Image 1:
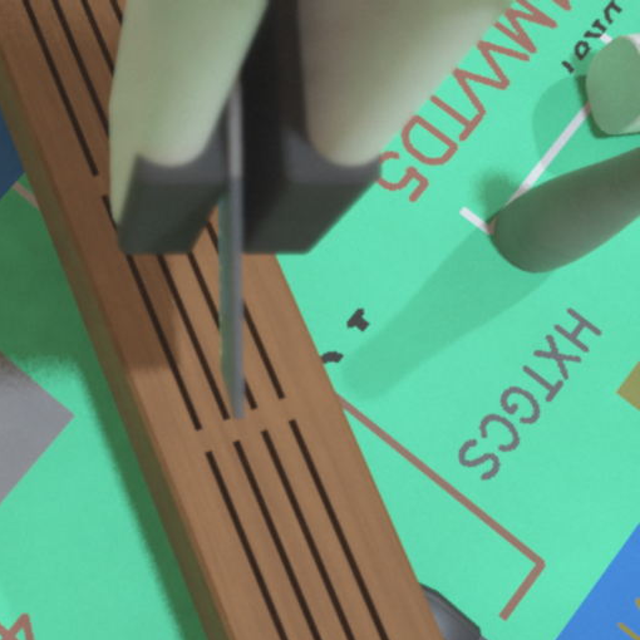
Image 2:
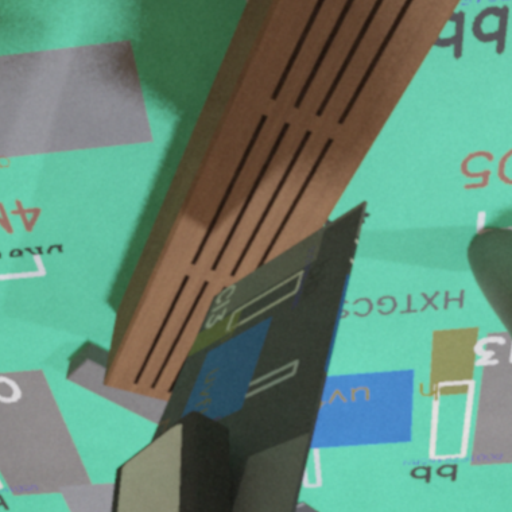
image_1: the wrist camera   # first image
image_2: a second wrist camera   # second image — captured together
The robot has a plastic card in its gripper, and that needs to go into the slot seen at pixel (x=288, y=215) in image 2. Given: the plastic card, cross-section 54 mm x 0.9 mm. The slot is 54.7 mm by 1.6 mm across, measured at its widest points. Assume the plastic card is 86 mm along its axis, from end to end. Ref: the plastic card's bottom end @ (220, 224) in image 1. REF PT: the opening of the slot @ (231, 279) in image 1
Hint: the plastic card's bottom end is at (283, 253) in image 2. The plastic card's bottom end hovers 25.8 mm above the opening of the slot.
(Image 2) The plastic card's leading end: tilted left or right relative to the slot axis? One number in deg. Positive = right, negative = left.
16
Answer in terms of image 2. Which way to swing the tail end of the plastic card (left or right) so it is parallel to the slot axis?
right
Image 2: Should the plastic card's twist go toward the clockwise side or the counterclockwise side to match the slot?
counterclockwise
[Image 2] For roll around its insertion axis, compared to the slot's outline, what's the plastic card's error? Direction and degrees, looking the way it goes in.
Clockwise 20°
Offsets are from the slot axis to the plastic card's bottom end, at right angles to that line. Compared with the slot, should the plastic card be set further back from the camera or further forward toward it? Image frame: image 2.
Further back
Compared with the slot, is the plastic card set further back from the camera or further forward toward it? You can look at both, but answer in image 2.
Further forward
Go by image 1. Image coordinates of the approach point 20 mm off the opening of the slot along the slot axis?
(254, 253)
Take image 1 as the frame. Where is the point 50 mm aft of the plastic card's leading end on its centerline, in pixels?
(225, 179)
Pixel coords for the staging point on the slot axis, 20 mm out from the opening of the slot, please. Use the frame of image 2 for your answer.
(292, 262)
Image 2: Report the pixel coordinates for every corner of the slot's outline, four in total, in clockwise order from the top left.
(327, 140), (332, 141), (254, 280), (249, 279)
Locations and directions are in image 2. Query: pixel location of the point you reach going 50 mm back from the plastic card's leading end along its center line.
(226, 416)
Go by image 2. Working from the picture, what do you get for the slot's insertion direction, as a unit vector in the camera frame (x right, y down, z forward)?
[0.01, -0.61, 0.79]
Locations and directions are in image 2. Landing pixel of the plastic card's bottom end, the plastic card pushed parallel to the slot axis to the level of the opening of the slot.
(278, 192)
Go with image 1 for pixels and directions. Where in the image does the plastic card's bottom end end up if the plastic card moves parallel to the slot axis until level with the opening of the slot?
(195, 261)
